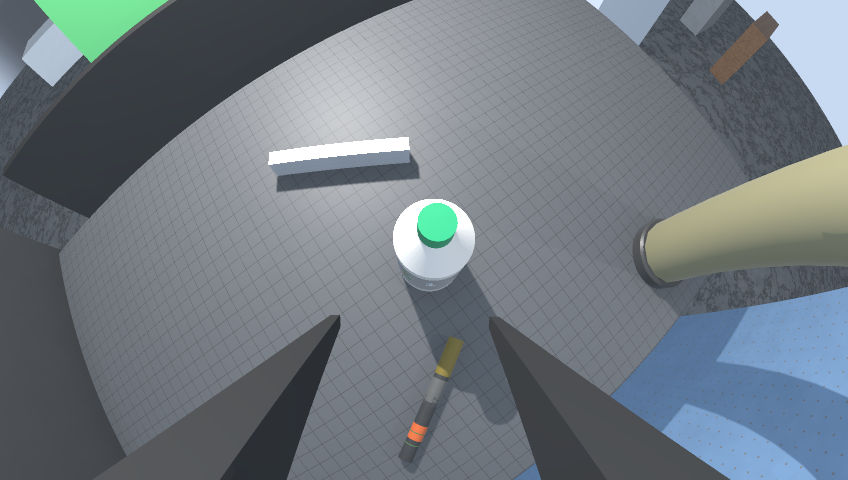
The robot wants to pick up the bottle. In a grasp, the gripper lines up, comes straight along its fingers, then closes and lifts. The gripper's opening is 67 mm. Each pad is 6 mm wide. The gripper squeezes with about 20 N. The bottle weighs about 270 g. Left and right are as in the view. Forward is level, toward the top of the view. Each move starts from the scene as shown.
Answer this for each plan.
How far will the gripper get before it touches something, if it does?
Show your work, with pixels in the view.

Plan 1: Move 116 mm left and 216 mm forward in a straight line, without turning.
Path of the gripper's tip: (414, 322) to (265, 9)
Height above the table: 209 mm to 209 mm
Nothing is in the way.
Answer: All the way

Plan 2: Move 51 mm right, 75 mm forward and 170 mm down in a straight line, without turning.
Path of the gripper's tip: (414, 322) to (466, 247)
Height above the table: 209 mm to 39 mm
After 121 mm, a finger hits the bottle at (412, 259).
Answer: About 121 mm
